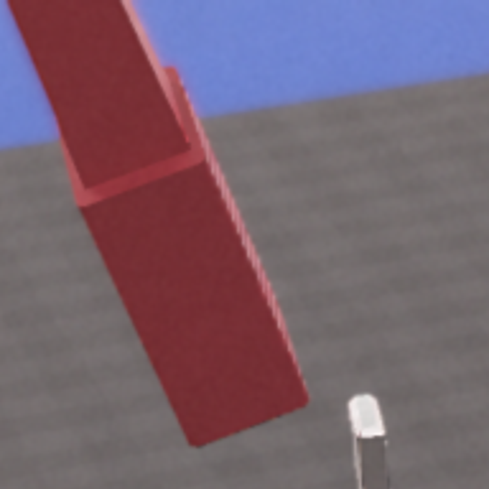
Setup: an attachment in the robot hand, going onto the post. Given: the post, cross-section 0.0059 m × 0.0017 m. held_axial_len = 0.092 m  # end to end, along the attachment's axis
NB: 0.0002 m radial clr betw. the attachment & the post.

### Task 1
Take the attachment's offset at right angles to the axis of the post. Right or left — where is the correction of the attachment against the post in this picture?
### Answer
Right
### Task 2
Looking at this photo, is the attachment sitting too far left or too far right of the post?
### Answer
It's sitting too far left.
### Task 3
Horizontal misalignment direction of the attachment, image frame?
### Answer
left
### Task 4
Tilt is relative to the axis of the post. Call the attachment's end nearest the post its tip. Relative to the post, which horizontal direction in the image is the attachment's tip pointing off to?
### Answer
Right
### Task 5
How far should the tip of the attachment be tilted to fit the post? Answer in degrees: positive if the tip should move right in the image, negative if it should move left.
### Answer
-14°
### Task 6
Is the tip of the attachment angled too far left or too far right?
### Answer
Too far right
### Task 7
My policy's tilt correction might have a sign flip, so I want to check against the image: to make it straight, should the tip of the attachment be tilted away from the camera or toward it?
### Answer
The tip should be tilted toward the camera.
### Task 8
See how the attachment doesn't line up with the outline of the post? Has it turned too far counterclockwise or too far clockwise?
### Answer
counterclockwise
